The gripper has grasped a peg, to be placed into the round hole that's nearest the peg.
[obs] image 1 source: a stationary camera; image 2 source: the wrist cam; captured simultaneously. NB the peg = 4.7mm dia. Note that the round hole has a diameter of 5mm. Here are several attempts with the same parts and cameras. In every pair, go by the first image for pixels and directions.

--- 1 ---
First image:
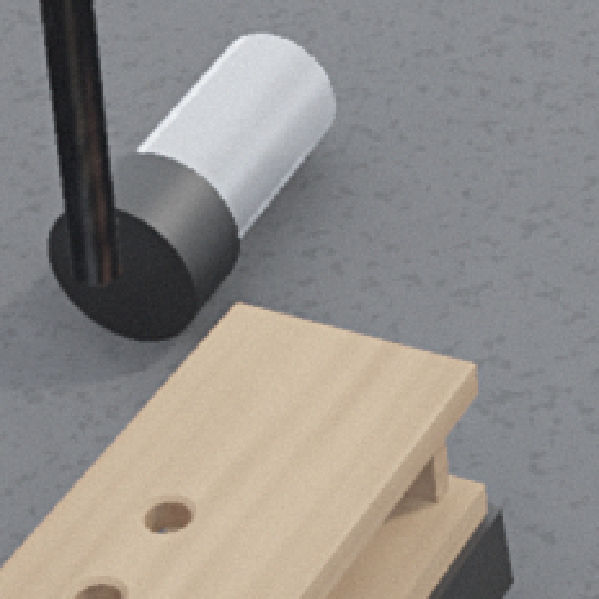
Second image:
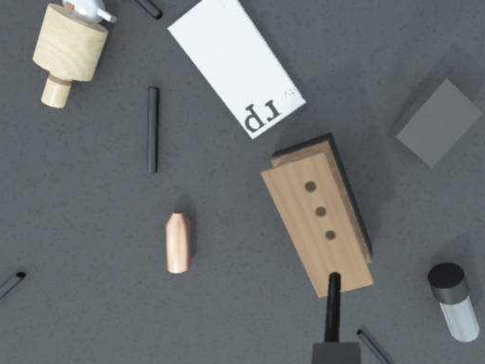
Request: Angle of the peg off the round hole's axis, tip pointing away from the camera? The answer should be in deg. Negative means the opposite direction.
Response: -4
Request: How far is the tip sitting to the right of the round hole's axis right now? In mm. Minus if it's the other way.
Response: -2.1

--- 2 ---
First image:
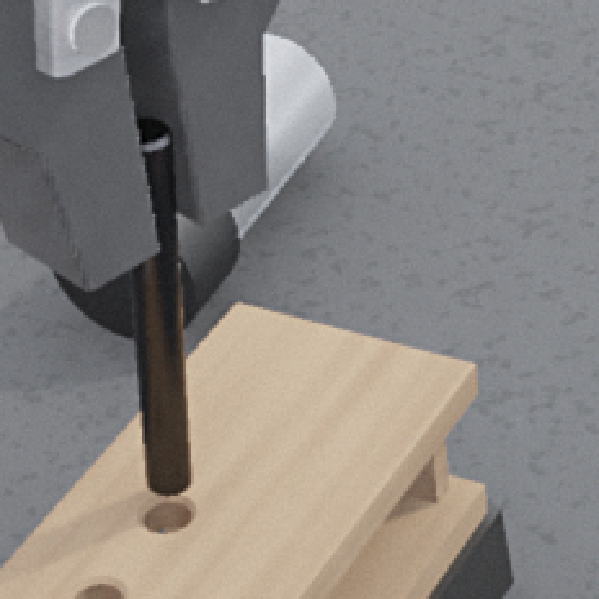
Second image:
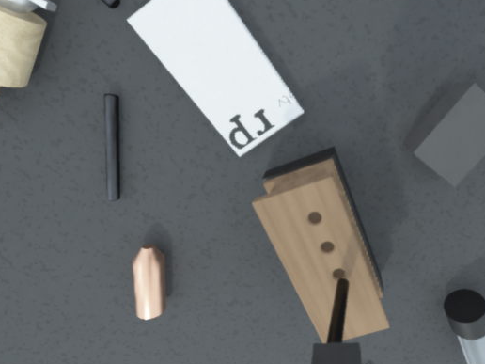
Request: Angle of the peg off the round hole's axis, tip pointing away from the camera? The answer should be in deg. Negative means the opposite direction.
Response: 6
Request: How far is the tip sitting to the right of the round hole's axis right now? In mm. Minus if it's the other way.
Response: 0.8

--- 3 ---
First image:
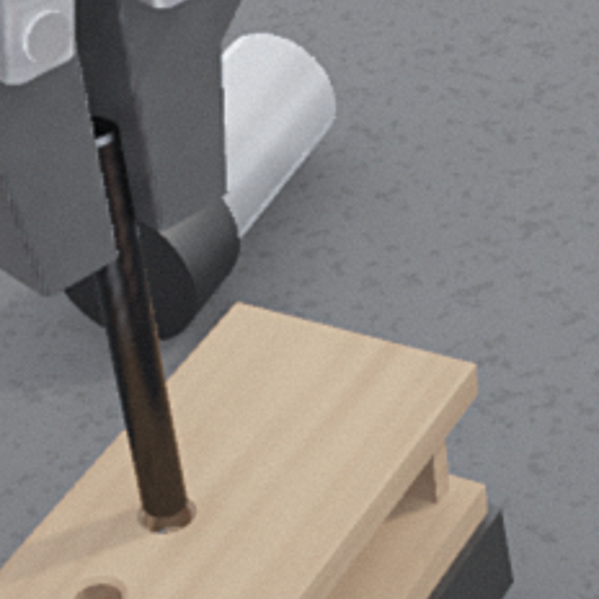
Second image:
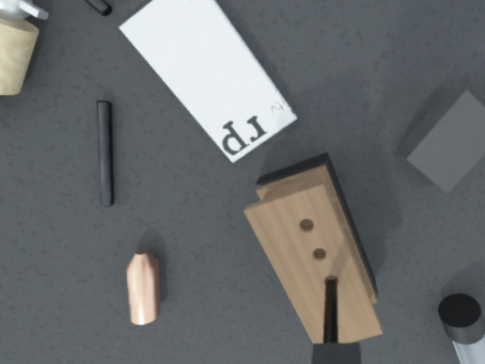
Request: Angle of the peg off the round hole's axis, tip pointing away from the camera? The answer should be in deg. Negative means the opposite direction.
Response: 0
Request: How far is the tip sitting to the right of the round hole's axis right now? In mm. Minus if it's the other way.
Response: 0.0

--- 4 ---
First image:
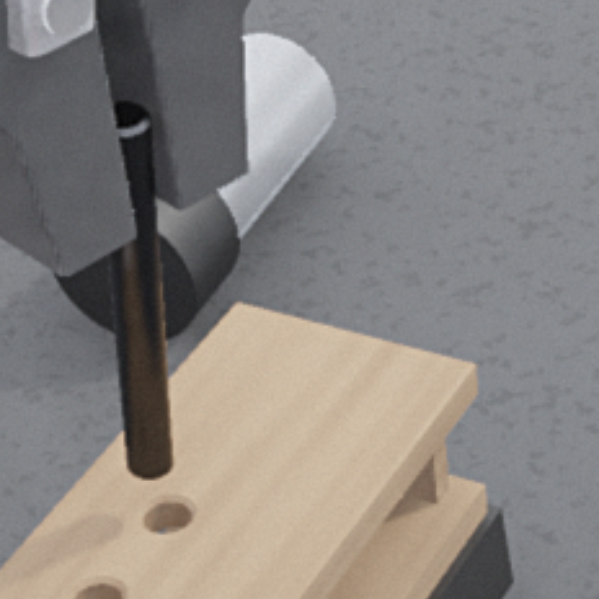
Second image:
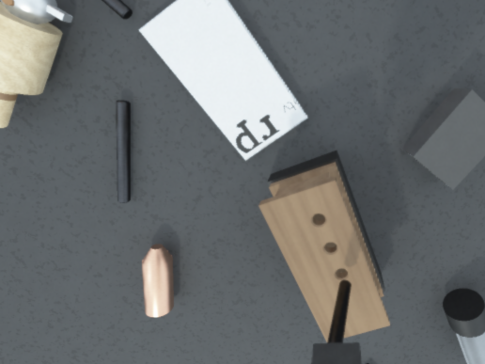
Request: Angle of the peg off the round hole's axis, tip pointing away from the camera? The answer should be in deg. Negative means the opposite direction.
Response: 8
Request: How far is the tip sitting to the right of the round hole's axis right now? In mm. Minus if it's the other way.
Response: -0.7
